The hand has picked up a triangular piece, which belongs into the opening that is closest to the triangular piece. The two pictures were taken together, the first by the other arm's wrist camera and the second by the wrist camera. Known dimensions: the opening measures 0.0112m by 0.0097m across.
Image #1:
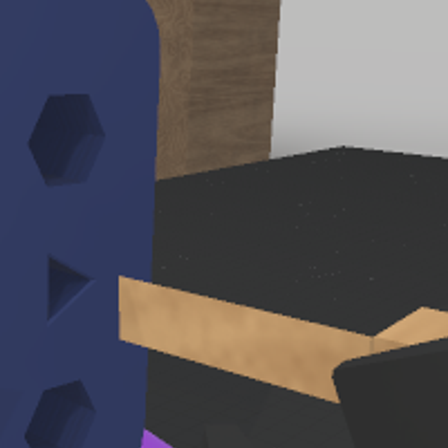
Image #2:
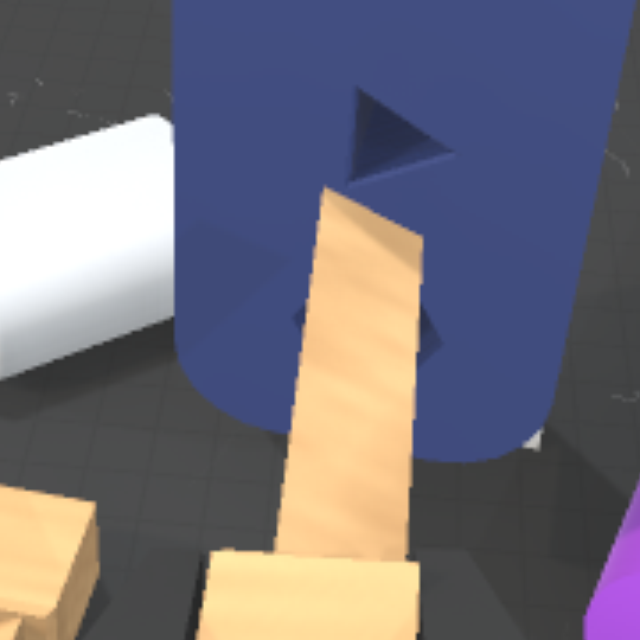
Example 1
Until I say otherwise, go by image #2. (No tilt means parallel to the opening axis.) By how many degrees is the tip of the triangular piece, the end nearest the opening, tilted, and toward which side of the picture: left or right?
6.4° to the left
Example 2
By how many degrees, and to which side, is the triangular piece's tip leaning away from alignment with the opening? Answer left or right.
6.4 degrees, left
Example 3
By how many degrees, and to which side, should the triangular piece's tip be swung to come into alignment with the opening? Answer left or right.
6.4 degrees, right
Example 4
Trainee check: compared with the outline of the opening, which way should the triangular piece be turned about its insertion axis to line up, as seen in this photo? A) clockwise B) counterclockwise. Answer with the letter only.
A
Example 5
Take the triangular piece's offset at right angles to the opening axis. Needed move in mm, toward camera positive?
-0.9 mm
